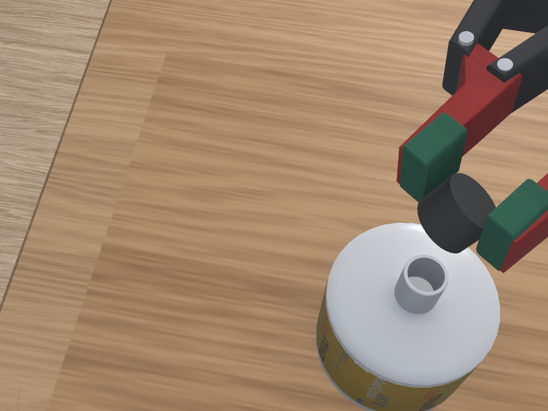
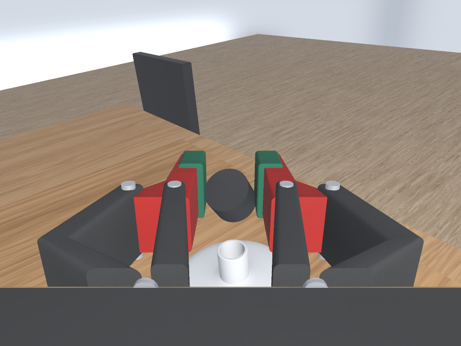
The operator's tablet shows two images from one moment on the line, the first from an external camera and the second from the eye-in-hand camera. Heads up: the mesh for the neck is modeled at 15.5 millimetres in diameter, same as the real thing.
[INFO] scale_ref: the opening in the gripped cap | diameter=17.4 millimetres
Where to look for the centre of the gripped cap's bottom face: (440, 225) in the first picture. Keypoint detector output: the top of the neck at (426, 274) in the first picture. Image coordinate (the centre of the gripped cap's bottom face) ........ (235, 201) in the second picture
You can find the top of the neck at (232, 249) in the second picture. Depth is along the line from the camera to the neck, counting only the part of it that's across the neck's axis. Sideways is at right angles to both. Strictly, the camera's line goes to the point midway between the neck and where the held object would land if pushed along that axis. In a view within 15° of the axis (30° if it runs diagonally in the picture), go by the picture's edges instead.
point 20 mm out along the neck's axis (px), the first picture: (440, 247)
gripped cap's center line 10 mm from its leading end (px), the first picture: (464, 208)
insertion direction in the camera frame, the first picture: [-0.04, 0.51, 0.86]
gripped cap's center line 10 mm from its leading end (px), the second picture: (228, 193)
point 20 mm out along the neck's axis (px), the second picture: (229, 217)
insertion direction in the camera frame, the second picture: [0.07, 0.87, 0.49]
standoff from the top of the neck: 29.2 mm
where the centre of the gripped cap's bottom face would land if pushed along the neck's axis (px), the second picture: (238, 249)
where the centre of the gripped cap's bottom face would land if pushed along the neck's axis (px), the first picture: (420, 266)
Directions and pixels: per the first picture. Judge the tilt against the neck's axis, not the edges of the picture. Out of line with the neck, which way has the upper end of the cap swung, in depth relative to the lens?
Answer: Away from the lens
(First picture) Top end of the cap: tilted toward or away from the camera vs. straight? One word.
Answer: away
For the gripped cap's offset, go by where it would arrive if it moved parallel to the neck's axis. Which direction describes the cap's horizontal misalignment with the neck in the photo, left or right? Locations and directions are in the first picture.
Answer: Left
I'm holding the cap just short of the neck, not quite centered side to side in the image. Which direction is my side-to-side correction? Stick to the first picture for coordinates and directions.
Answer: Rightward.
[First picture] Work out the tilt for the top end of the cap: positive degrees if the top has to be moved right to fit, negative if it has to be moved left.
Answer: -23°
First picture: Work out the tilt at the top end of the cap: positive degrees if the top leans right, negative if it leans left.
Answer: +23°
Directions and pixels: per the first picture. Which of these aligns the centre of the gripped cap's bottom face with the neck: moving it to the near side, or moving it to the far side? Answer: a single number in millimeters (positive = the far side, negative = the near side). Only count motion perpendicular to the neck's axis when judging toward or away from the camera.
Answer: -1.8
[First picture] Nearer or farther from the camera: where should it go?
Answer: nearer
